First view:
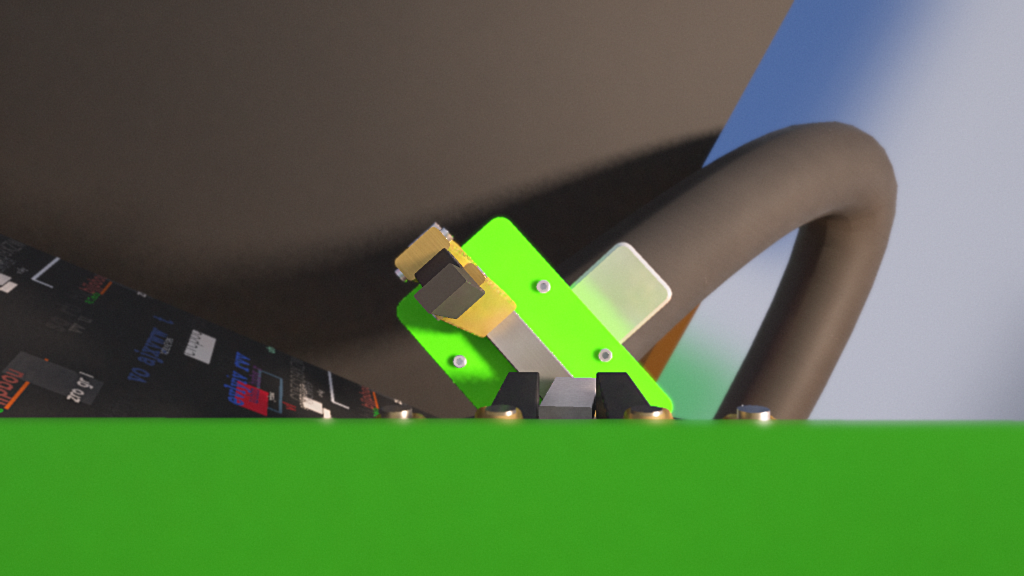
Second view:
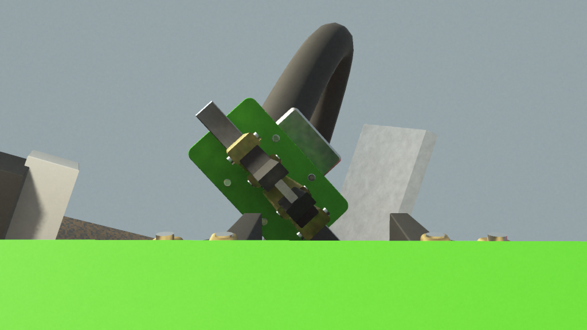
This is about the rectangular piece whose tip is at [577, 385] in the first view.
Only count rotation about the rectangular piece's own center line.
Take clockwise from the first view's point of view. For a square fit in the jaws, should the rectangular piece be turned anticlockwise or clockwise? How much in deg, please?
0°
